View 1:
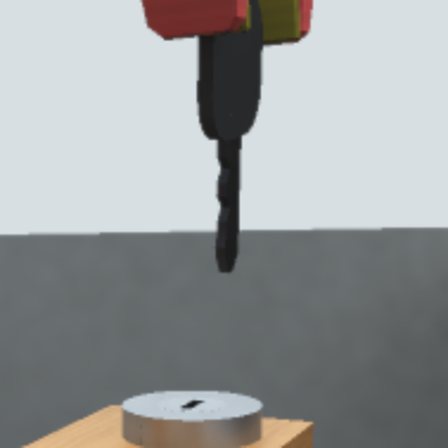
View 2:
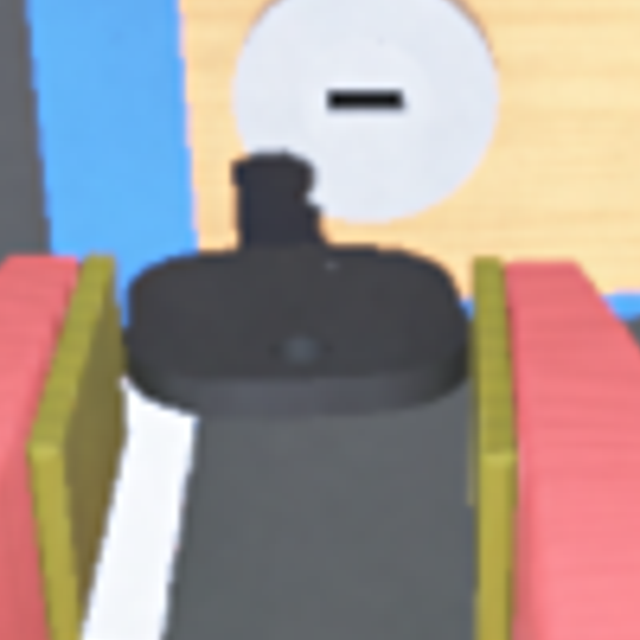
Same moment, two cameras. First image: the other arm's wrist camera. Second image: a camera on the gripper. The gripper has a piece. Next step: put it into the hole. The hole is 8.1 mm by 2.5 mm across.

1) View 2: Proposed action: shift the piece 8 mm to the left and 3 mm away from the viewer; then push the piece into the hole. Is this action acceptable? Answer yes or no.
No. That move goes the wrong way. Swing the piece's tail end 6° to the left and 4° away from the viewer, pivoting on its tip. Shift the piece 8 mm to the right and 3 mm away from the viewer. Then guide it straight in.

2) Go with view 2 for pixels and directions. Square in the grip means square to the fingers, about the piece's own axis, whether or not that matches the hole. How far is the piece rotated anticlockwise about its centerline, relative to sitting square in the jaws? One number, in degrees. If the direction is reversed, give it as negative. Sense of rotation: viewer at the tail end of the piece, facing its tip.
0

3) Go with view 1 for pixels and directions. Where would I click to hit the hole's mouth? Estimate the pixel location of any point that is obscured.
(192, 404)

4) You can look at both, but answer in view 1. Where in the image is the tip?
(226, 271)

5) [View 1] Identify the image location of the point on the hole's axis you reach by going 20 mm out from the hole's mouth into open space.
(192, 300)

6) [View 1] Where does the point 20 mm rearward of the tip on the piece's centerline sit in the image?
(228, 164)

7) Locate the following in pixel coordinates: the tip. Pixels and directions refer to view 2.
(272, 159)

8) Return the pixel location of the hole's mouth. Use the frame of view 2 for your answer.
(365, 100)

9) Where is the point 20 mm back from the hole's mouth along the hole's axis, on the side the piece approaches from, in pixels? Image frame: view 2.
(359, 176)

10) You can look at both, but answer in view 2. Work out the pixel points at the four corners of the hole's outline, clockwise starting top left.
(325, 90), (404, 88), (405, 110), (326, 112)

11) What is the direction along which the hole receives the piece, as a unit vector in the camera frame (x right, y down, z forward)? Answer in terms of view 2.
[0.00, -0.23, 0.97]

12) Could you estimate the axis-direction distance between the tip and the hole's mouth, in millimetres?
25

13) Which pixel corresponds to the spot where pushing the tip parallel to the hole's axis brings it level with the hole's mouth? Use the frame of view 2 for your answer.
(289, 65)

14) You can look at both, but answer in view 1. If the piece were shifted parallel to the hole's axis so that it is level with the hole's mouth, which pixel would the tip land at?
(224, 398)

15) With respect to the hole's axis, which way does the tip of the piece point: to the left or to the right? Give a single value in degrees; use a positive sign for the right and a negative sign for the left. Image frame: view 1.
-1
